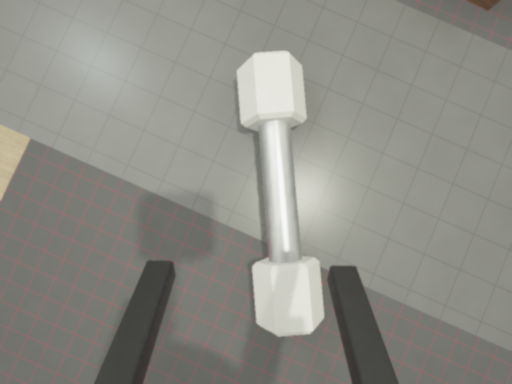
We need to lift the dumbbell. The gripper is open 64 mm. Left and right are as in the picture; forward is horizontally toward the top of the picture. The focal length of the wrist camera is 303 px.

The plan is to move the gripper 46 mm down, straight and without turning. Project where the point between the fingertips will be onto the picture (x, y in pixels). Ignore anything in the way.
(252, 253)

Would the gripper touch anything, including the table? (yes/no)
no
